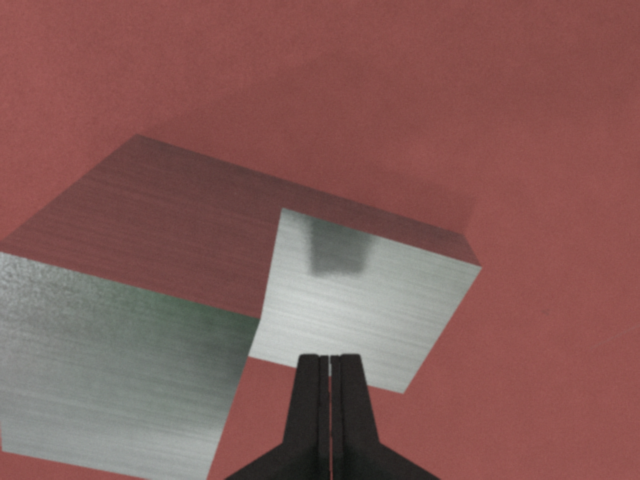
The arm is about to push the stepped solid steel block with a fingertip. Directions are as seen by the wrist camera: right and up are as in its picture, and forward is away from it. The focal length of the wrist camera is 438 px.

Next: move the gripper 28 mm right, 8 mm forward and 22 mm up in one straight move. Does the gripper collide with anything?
No
